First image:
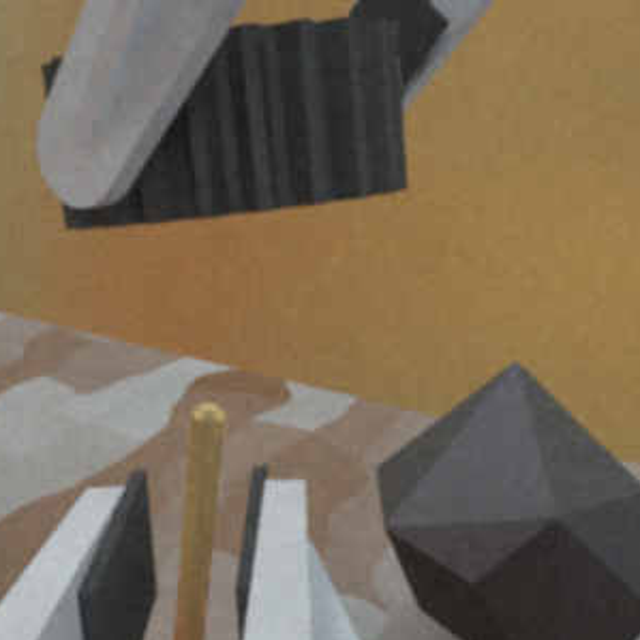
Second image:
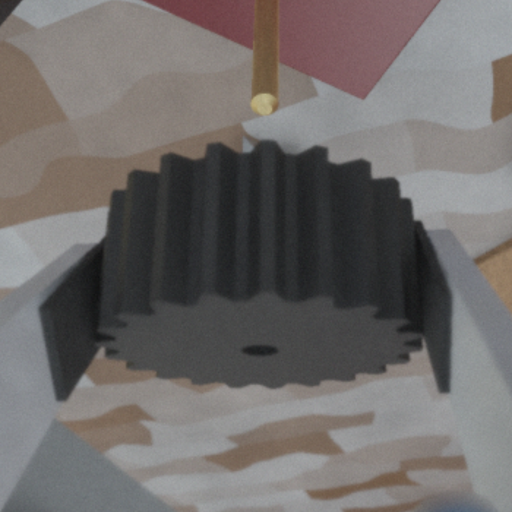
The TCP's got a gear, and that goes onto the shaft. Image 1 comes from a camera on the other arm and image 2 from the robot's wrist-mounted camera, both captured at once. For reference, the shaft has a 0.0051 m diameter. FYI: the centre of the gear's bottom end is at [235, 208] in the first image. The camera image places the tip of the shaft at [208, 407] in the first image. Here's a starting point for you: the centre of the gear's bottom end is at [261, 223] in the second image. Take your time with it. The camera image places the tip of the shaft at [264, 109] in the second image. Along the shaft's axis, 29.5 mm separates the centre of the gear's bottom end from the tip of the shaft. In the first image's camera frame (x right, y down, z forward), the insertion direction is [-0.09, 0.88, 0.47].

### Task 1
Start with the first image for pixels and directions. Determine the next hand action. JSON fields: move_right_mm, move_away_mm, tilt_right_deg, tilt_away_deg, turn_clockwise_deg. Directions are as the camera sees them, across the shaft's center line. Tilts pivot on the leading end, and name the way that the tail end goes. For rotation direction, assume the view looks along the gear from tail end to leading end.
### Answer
{"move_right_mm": -1.3, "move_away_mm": 1.0, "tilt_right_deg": 12, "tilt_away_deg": -11, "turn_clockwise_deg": 0}
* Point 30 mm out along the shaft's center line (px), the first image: [226, 202]
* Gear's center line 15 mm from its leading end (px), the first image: [223, 90]
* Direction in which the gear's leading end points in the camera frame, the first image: [0.11, 0.95, 0.29]
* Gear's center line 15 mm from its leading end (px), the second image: [260, 315]
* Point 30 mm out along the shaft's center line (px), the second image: [262, 232]
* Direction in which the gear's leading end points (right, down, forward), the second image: [0.00, -0.92, 0.40]
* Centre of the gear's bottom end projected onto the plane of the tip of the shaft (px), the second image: [263, 101]
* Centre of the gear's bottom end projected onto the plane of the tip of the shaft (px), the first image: [217, 410]

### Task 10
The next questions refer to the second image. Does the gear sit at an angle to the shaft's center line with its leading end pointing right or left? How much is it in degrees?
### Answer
0.6° left
